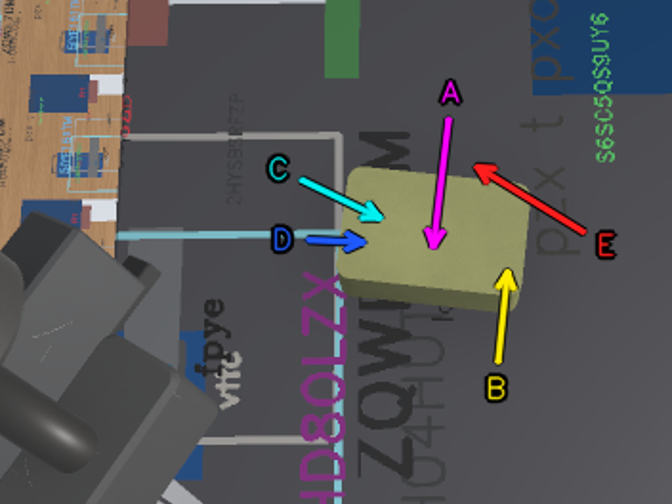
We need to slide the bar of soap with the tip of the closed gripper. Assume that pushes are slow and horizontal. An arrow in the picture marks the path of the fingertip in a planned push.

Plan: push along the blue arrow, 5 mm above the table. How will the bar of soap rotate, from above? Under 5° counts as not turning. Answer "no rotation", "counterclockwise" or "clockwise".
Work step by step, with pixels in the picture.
The push goes from (308, 239) to (362, 242).
In the picture, it goes mostly right.
The center of mass is at (433, 240). Projected to the push's height, it's at (433, 246).
The push's line passes through the center of mass.
Pushing right, through the center of mass, slides it with almost no turn.
Answer: no rotation
